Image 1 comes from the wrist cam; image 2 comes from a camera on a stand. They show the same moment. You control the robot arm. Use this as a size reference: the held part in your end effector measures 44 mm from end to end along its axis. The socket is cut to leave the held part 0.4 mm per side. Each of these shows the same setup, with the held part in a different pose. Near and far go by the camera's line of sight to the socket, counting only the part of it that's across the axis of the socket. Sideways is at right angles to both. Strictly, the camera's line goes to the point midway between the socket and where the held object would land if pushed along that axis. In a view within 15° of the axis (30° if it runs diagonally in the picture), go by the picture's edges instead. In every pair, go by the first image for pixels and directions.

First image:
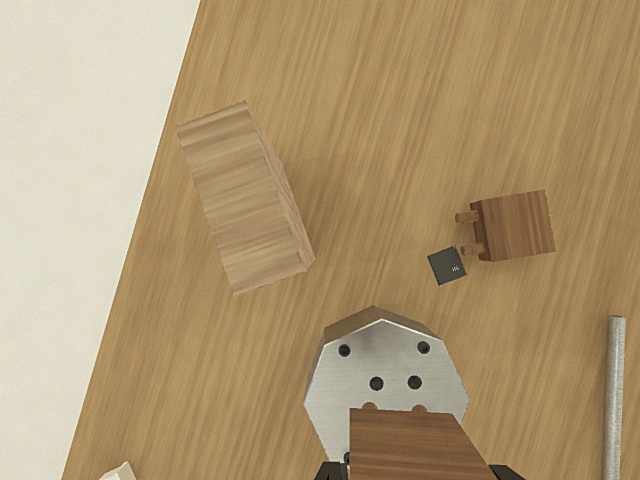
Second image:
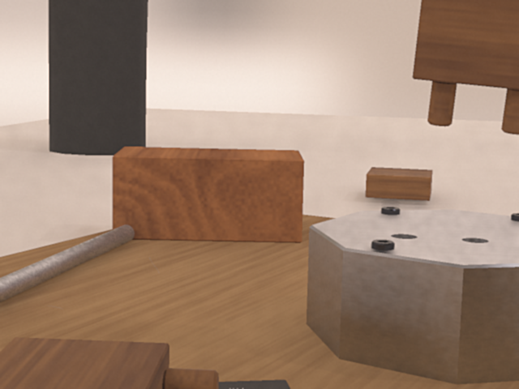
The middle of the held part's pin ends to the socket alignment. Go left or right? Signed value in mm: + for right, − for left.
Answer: 5.0
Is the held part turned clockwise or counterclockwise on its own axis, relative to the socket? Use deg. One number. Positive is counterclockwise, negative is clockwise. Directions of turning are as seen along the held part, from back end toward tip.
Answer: -3
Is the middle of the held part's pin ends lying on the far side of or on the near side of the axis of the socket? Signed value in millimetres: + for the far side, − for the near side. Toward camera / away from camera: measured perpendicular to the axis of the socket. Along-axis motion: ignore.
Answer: -6.8
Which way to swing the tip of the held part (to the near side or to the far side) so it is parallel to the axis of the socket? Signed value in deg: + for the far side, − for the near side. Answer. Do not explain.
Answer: -5
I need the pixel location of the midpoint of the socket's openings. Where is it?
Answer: (395, 383)
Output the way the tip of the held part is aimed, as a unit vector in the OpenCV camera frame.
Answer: [0.10, 0.07, 0.99]

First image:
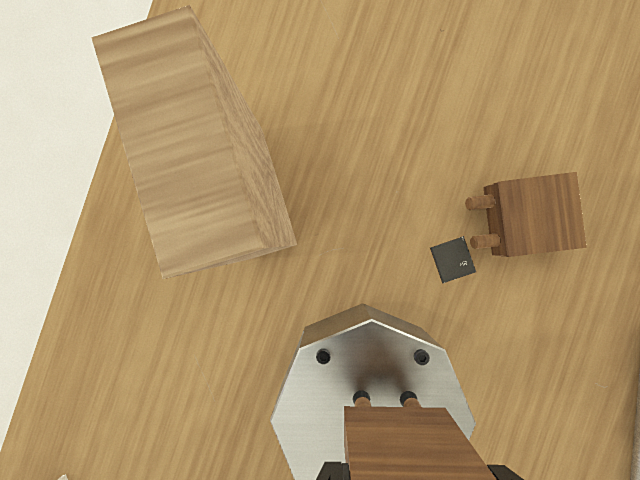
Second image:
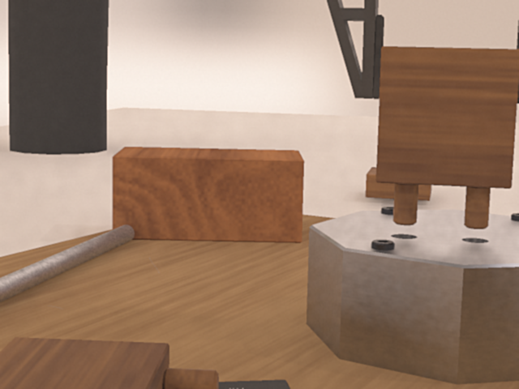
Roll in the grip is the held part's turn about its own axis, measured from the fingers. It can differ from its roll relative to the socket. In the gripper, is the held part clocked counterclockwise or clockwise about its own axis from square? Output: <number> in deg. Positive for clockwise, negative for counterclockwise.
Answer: 0
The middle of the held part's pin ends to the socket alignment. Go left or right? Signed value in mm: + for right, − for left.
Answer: 0.0
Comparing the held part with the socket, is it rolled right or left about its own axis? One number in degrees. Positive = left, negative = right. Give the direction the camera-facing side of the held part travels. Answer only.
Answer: 0
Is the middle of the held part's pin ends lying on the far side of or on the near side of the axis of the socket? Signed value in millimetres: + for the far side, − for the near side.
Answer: 0.0
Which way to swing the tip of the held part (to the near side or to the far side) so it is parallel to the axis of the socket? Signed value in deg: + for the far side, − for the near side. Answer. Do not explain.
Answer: 0
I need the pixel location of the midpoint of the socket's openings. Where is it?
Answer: (384, 399)
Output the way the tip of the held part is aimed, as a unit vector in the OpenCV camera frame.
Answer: [0.03, 0.01, 1.00]
